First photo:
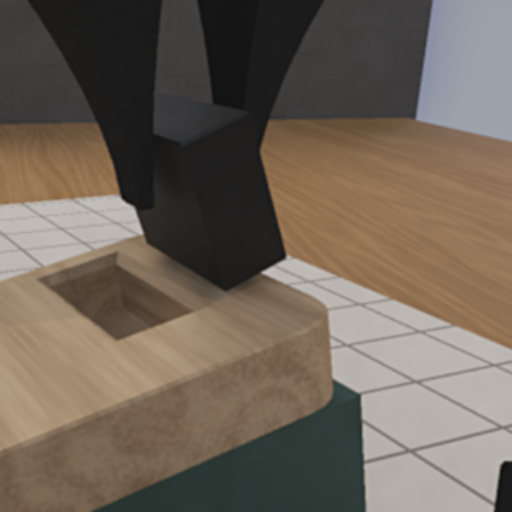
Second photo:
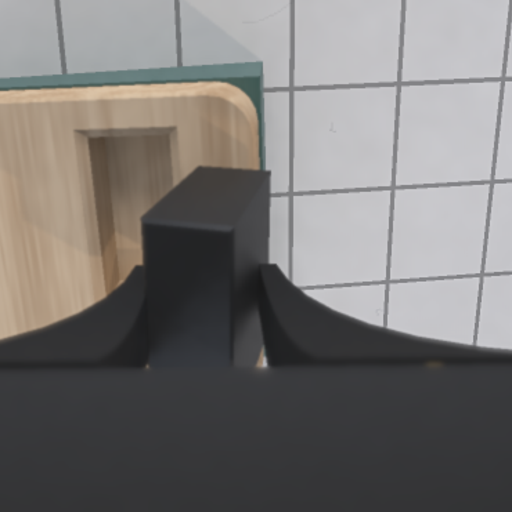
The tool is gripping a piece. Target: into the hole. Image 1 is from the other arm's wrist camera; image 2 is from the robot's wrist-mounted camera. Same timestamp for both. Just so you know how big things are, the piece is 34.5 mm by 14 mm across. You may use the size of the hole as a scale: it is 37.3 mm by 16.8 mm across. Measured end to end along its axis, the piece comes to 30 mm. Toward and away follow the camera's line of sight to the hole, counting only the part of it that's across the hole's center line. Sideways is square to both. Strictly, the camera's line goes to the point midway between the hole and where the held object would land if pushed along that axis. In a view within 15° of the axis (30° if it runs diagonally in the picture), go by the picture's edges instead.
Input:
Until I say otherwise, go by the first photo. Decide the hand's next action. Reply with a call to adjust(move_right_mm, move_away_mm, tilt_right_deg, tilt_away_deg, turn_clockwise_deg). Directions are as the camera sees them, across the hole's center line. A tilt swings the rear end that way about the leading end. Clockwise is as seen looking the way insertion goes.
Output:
adjust(-20.5, -5.0, 9, 4, -3)
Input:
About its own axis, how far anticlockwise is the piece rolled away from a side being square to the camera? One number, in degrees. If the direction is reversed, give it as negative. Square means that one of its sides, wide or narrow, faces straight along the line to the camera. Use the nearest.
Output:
23
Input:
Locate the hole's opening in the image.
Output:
[116, 290]
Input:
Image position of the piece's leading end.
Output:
[211, 252]
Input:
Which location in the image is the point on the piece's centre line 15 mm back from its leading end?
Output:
[191, 186]
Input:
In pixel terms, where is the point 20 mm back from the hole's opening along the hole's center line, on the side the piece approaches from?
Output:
[98, 196]
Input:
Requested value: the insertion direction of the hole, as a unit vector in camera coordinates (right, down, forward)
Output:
[0.18, 0.88, 0.44]
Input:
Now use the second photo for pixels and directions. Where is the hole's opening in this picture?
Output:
[134, 226]
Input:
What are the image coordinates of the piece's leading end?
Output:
[234, 250]
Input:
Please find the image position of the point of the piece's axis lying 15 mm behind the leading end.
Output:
[214, 285]
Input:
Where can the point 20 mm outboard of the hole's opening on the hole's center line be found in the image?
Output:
[107, 269]
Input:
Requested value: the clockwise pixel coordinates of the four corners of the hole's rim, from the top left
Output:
[84, 139], [167, 136], [180, 308], [104, 307]
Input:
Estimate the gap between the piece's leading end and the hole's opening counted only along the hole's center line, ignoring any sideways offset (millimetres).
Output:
3
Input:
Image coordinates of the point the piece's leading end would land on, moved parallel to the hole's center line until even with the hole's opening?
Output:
[235, 245]
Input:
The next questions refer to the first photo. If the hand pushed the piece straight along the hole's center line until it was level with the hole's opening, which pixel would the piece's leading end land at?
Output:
[213, 265]
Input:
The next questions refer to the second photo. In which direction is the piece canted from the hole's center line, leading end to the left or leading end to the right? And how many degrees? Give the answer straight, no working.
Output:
9 deg right
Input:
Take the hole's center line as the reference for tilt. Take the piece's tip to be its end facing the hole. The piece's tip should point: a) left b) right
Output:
a
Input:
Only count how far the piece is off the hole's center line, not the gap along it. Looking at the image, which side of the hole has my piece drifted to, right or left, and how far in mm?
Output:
Right, 21 mm
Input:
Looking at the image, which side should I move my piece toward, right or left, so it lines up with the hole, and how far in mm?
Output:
Left, 21 mm
